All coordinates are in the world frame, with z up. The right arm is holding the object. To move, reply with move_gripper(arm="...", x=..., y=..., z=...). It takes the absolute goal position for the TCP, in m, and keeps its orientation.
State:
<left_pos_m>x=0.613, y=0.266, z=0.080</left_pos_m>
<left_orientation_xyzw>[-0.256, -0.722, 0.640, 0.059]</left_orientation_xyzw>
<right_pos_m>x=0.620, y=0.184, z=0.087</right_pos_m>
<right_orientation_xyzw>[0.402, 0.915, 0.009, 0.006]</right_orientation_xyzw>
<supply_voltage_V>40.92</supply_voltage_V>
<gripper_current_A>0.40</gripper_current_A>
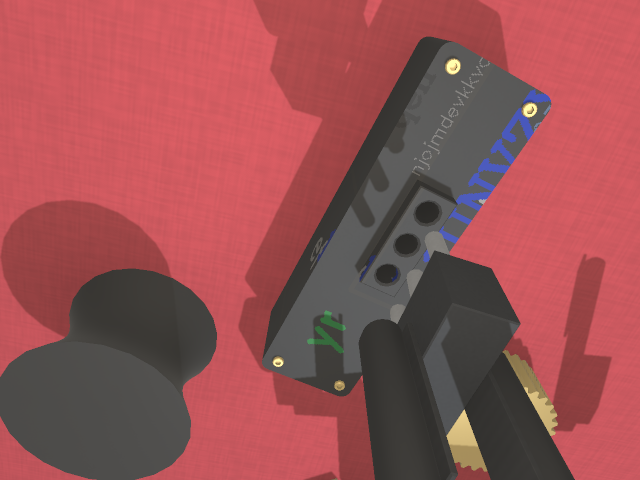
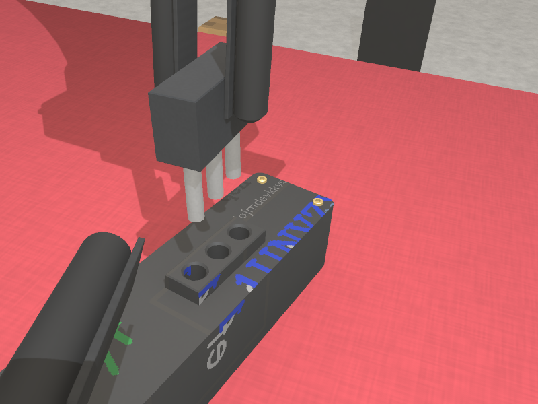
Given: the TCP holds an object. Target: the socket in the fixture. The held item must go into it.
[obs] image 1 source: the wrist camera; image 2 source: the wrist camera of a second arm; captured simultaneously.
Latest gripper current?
0.40 A
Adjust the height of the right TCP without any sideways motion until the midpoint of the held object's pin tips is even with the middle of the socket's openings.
move_gripper(arm="right", x=0.620, y=0.184, z=0.066)
